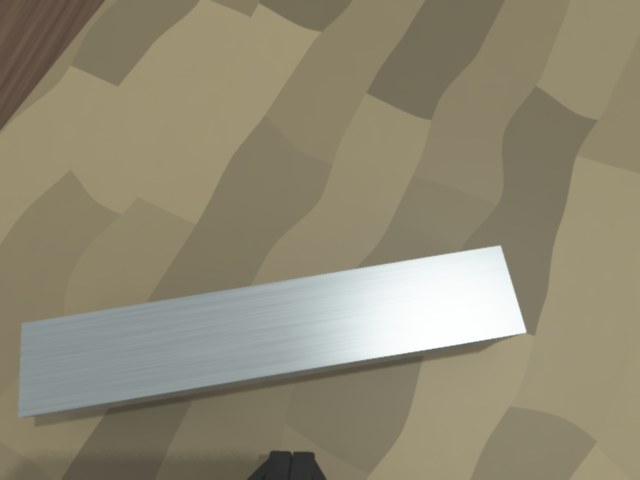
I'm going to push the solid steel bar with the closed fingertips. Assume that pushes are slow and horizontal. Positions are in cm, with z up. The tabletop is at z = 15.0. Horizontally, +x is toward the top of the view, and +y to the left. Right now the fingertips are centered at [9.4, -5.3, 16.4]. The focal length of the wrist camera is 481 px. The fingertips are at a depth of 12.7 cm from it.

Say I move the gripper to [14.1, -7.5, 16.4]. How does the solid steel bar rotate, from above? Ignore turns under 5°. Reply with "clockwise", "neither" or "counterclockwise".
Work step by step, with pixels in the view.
The push goes from [292, 472] to [369, 298].
In the view, it goes mostly up.
The center of mass is at [275, 333].
The push's line passes right of the center of mass.
Pushing up, right of the center of mass, turns it counterclockwise.
Answer: counterclockwise
